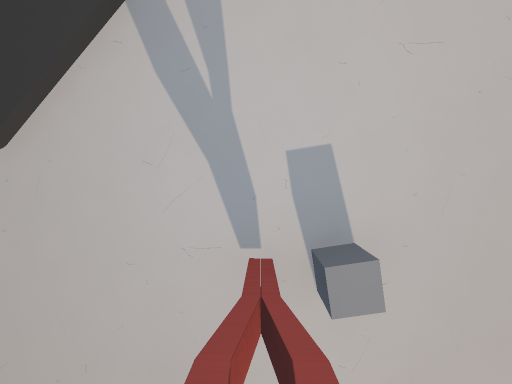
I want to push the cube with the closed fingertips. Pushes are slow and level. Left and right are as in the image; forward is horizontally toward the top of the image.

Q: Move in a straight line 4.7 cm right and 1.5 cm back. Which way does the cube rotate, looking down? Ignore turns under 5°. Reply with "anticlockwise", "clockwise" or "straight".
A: anticlockwise

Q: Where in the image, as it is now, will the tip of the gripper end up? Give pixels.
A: [342, 300]

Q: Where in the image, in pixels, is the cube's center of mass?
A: [344, 277]

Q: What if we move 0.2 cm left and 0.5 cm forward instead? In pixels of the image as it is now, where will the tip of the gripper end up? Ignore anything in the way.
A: [256, 266]

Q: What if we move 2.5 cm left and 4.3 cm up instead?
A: [193, 327]
